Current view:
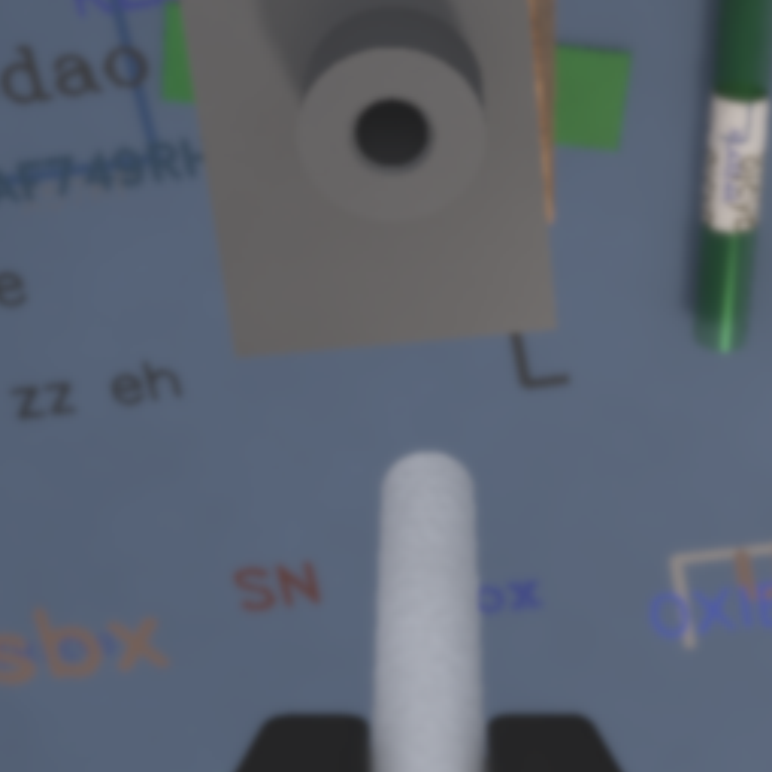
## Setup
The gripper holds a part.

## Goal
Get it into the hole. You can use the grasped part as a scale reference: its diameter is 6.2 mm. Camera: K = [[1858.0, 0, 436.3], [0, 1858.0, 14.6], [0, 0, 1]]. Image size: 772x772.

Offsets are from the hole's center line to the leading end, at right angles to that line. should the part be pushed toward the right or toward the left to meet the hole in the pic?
toward the left

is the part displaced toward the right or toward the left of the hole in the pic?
toward the right

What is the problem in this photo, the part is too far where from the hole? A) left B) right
B

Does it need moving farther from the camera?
Yes.
